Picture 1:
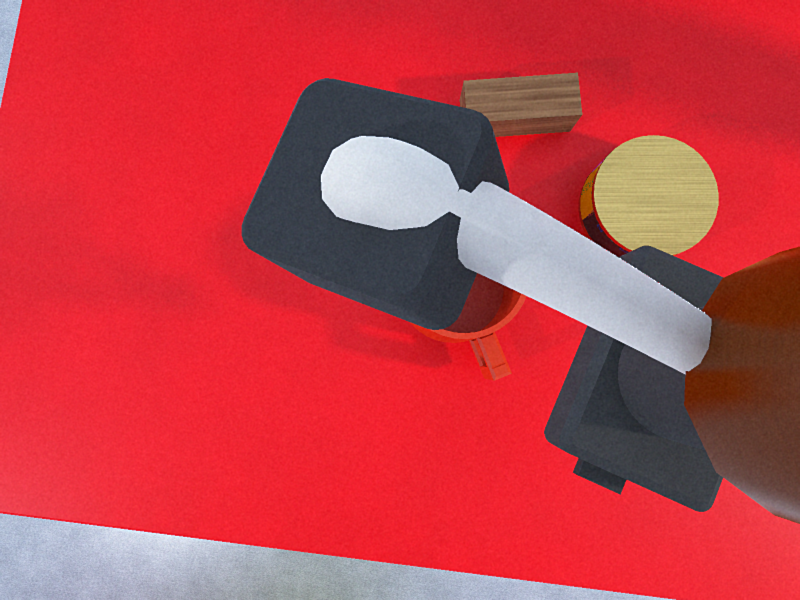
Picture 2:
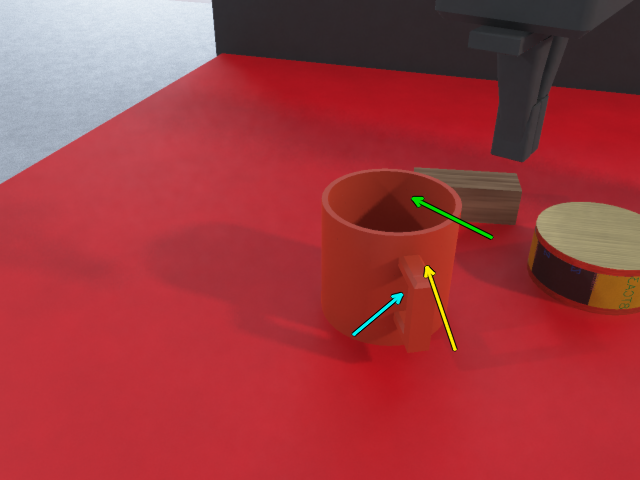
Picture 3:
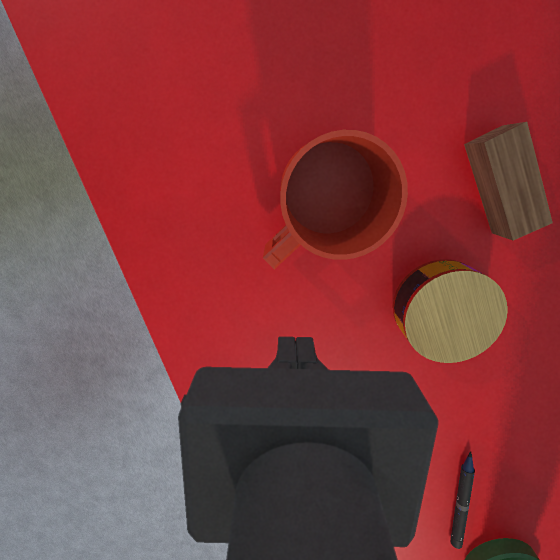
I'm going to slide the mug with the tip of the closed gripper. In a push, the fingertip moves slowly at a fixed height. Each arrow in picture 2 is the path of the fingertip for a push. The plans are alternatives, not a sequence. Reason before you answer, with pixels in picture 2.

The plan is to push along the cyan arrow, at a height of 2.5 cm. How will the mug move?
Center of mass: (389, 268)
Path: (353, 334) to (401, 294)
Looking along the push, its line passes 1.6 cm right of the center of mass.
Pushing on the right turns it counterclockwise.
Answer: It slides, and turns counterclockwise by about 20° (seen from above).

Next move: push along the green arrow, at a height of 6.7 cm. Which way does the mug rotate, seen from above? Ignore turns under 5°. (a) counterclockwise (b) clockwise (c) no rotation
Center of mass: (389, 268)
Path: (491, 237) to (413, 198)
Looking along the push, its line passes 2.7 cm right of the center of mass.
Pushing on the right turns it counterclockwise.
Answer: a
